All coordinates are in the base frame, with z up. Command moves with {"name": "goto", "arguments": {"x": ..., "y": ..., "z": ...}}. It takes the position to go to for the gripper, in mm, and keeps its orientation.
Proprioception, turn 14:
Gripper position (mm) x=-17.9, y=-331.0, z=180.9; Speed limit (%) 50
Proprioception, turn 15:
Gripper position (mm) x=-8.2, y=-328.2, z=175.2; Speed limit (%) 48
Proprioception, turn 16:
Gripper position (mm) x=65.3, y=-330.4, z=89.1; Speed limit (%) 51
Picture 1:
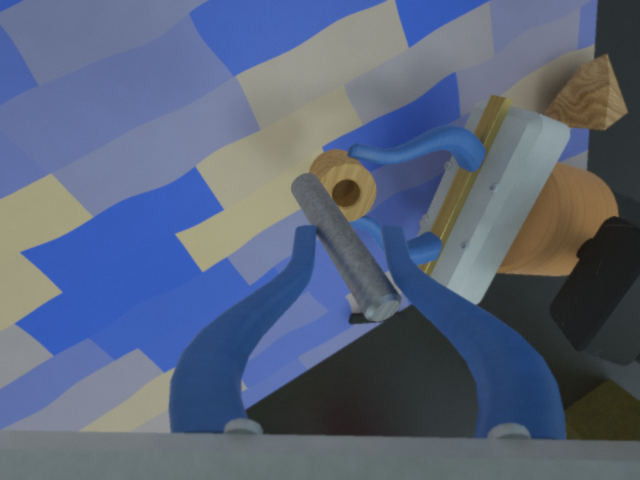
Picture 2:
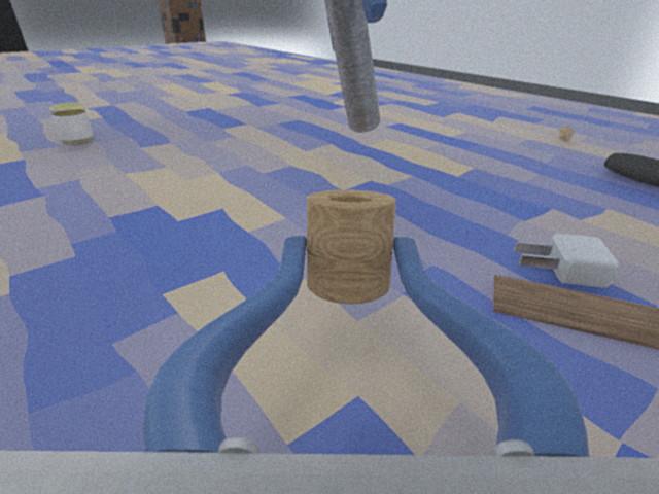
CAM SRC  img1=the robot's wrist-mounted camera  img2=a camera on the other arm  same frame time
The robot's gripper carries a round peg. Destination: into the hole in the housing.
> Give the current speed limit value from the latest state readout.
51%
